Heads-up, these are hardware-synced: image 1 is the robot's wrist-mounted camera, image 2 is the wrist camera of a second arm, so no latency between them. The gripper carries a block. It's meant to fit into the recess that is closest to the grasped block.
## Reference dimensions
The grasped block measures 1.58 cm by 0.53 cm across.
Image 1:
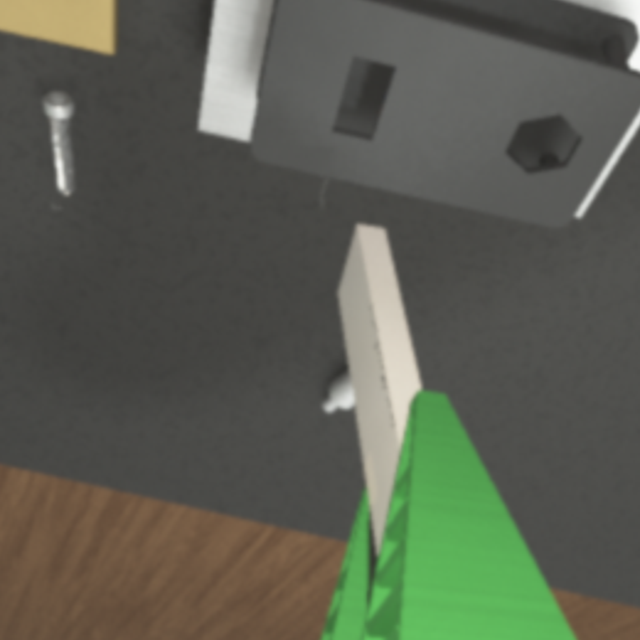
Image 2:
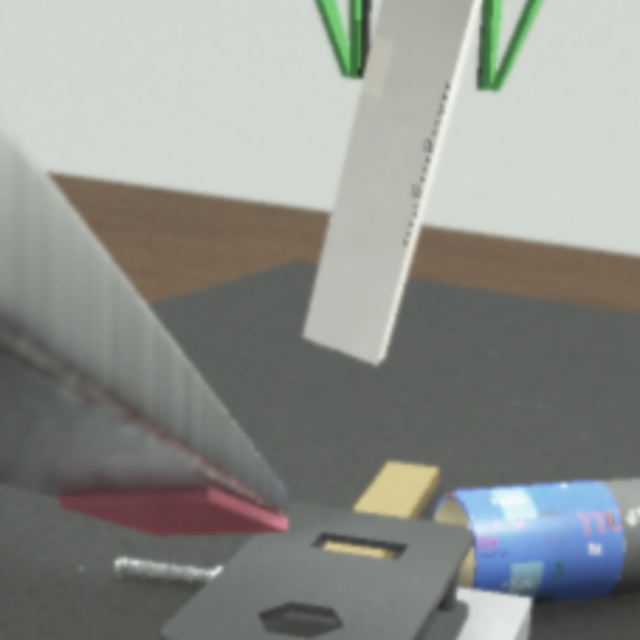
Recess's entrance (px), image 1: (363, 100)
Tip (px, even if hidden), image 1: (360, 259)
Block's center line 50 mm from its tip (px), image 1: (395, 445)
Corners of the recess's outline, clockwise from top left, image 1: (353, 55), (396, 66), (371, 141), (331, 131)
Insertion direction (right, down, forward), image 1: [0.01, -0.84, 0.55]
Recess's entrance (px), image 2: (359, 545)
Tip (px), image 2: (343, 350)
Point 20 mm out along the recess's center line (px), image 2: (363, 455)
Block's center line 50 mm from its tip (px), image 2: (408, 89)
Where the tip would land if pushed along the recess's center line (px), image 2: (337, 545)
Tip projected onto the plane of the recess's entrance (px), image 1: (365, 119)
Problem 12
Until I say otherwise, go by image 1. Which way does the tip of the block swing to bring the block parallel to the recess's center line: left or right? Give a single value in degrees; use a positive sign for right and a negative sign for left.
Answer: 7
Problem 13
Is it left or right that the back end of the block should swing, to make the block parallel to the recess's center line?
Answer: Left
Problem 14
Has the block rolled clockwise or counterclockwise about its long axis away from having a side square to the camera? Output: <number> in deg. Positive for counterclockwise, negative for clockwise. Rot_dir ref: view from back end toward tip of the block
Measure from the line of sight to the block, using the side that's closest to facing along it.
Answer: -23
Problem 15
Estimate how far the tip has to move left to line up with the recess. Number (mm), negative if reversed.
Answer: 0.7
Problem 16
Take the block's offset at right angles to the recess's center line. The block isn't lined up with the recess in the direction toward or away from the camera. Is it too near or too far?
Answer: Too far
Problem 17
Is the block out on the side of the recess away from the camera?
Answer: Yes
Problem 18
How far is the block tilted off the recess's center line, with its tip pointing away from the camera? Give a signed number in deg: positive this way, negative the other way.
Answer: 13
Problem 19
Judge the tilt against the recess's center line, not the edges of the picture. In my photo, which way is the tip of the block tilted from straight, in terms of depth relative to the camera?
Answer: Away from the camera
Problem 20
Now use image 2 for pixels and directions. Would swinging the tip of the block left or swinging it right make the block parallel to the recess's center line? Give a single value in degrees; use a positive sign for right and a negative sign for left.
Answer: 12
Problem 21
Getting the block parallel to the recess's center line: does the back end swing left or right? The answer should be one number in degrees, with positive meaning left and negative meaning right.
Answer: 12
